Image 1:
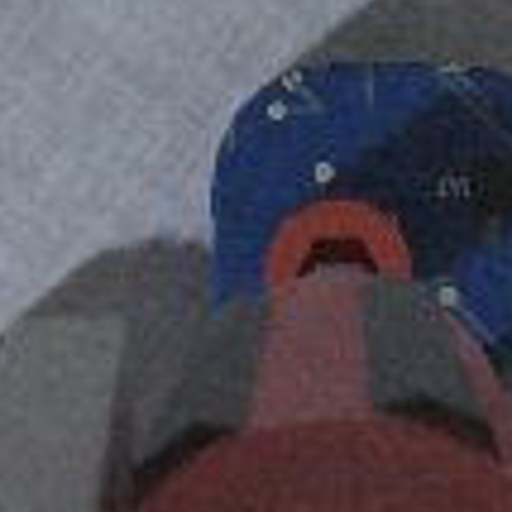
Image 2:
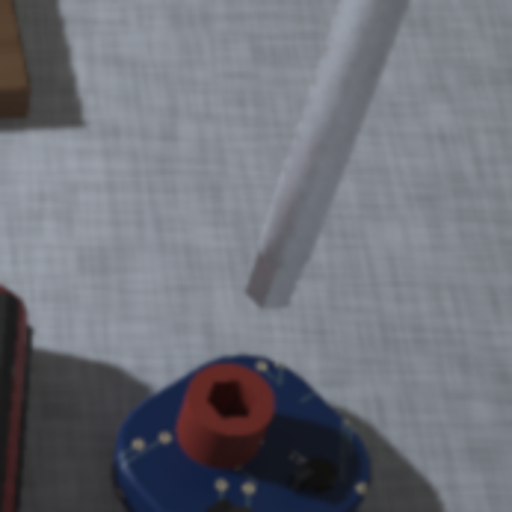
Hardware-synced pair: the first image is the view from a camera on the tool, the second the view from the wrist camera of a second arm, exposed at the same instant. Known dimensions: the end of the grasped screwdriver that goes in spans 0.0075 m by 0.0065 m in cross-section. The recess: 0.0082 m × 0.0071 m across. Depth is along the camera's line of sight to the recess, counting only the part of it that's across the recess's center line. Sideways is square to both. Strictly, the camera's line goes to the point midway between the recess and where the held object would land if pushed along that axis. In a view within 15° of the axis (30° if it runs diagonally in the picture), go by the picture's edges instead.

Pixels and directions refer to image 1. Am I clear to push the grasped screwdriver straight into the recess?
Yes. It's lined up and straight, so guide it straight in.
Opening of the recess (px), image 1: (338, 273)
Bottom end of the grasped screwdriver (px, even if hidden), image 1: (339, 302)
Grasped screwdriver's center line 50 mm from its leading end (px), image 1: (340, 377)
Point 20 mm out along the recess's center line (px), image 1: (338, 293)
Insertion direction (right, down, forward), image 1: [0.03, 0.04, 1.00]
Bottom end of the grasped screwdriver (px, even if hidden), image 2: (269, 293)
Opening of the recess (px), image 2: (230, 399)
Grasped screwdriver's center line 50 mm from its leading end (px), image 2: (367, 21)
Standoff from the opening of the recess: 27.1 mm
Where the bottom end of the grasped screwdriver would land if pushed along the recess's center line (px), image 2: (230, 399)
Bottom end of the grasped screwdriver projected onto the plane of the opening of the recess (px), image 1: (339, 274)
